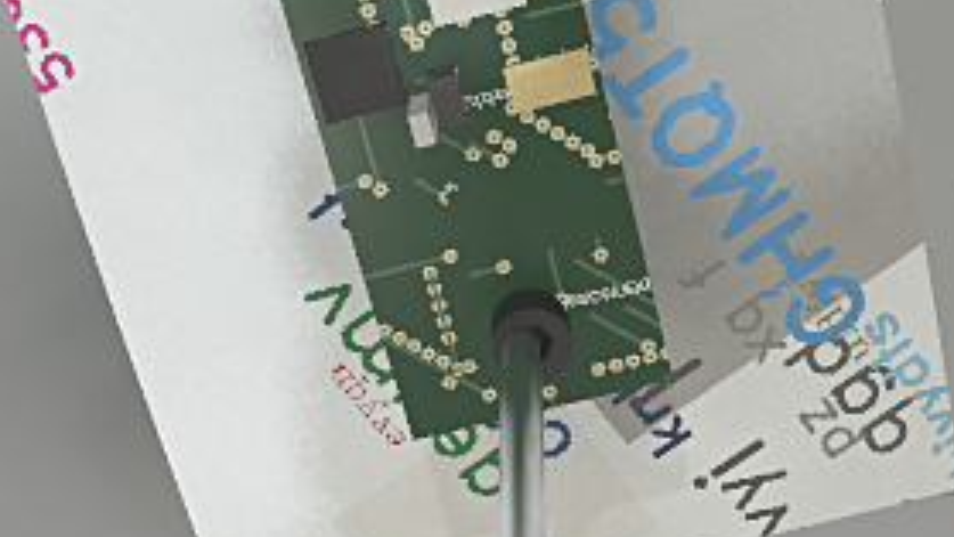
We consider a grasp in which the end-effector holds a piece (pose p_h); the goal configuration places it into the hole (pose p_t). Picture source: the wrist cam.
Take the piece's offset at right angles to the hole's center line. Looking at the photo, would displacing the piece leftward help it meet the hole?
No
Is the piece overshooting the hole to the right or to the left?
left
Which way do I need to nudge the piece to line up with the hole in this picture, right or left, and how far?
Right, 1 mm
